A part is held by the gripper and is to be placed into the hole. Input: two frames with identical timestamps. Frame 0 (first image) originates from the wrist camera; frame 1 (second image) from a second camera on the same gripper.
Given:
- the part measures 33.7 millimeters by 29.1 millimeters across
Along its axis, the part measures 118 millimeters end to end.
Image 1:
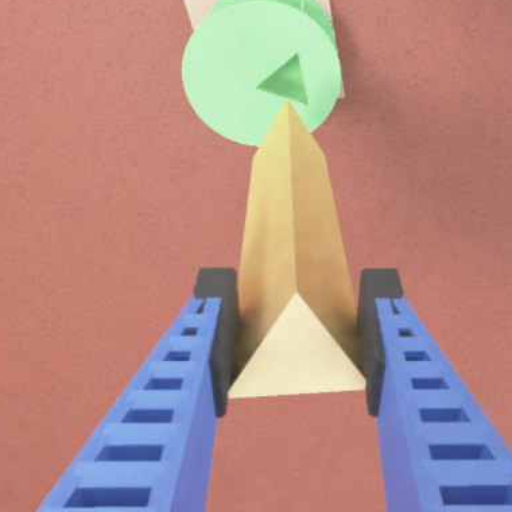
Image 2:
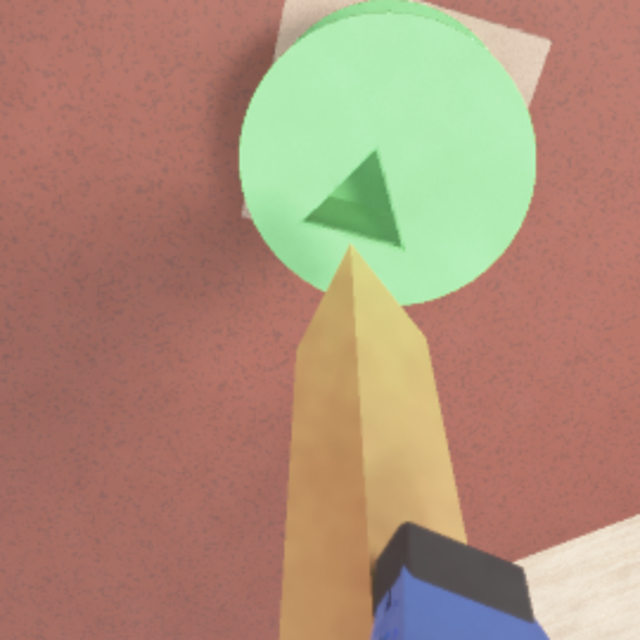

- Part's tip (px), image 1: [288, 137]
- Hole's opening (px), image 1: [287, 83]
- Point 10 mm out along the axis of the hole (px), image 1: [286, 90]
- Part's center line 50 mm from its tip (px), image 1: [291, 195]
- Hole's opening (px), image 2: [360, 208]
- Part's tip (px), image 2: [358, 312]
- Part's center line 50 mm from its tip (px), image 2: [366, 439]
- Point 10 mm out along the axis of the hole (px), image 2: [358, 217]
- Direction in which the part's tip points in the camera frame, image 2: [-0.08, -0.52, 0.85]
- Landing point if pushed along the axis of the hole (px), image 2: [366, 221]
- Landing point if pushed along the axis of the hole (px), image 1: [291, 77]
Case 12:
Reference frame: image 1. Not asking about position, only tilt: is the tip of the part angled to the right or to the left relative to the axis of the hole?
Left
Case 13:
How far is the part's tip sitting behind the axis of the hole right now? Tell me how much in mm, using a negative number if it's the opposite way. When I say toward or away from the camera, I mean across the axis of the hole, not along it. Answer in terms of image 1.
-4.2
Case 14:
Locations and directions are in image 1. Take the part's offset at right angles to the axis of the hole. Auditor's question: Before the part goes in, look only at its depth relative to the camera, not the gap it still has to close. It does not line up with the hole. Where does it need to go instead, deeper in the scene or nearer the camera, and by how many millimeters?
Deeper in the scene, 4.2 mm
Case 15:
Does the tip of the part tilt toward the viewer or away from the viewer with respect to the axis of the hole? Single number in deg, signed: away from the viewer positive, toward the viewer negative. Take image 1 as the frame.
6
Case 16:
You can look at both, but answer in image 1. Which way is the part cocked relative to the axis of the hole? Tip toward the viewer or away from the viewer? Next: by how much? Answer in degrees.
Away, 6°
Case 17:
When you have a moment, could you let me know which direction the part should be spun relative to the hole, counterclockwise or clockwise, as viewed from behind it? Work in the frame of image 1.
Clockwise
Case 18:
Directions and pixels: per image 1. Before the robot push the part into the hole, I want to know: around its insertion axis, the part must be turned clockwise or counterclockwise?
Clockwise
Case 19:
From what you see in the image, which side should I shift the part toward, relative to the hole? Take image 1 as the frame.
The left
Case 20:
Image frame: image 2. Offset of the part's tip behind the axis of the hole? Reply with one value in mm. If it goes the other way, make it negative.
4.2
